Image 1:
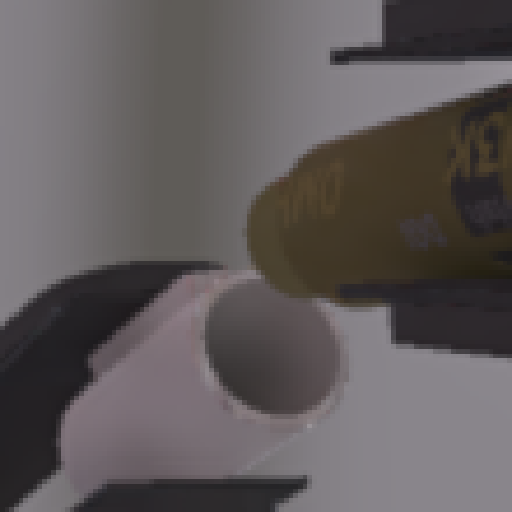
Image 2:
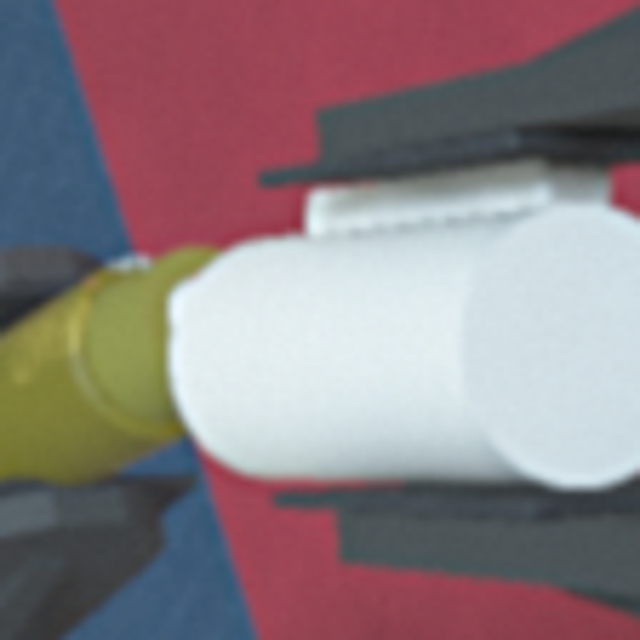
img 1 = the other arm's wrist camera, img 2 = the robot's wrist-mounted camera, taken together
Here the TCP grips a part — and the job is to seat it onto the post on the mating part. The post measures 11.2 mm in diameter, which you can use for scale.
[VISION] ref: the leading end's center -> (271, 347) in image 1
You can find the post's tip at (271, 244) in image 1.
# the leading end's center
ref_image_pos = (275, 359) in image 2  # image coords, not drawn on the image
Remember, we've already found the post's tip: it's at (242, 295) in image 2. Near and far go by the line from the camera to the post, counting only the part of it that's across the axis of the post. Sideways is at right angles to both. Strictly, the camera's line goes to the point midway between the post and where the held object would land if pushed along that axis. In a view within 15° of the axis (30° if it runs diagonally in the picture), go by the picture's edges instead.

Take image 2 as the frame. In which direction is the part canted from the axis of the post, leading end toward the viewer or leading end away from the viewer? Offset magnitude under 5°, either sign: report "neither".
Away
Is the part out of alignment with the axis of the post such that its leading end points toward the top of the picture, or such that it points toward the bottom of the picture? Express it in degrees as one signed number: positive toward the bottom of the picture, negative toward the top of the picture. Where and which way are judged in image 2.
-12.9
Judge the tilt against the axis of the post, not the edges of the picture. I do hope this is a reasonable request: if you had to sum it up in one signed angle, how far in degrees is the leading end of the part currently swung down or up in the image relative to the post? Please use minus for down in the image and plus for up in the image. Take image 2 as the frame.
+12.9°
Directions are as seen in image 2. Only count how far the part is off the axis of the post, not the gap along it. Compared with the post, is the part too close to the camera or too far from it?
Too close
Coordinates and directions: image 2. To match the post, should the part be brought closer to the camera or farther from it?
Farther
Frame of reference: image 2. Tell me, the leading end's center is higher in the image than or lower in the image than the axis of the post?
Lower
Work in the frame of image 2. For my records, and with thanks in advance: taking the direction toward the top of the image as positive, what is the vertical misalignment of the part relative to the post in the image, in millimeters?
-4.7 mm
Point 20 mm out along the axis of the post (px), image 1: (162, 272)
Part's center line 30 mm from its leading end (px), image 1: (135, 449)
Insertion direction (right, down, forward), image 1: [0.24, -0.13, -0.96]
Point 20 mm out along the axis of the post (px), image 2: (404, 199)
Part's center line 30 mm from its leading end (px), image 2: (568, 346)
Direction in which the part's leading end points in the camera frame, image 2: [-0.30, -0.01, 0.95]
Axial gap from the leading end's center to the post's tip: 11.5 mm
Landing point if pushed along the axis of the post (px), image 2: (187, 406)
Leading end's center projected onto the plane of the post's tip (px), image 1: (341, 335)
